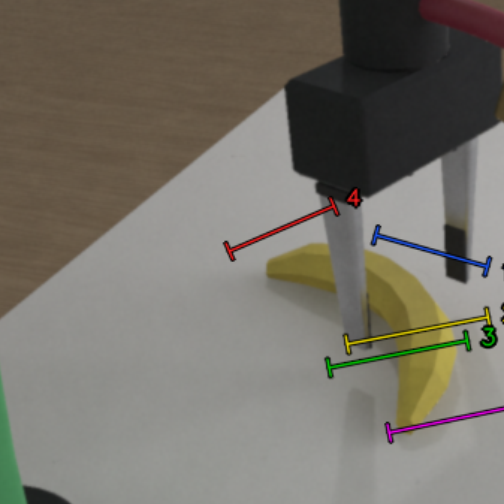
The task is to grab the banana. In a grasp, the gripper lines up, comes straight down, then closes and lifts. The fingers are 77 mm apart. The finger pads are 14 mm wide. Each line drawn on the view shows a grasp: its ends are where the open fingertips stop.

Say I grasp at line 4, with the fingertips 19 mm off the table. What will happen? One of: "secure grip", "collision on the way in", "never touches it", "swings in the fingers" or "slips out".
never touches it
